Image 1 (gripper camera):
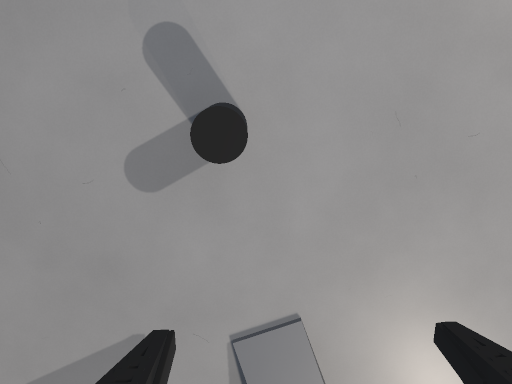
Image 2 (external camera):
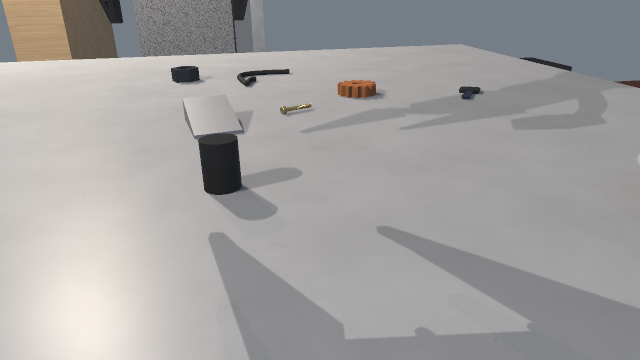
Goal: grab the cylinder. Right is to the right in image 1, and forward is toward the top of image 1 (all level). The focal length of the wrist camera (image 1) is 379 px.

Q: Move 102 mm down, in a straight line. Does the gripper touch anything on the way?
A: Yes.
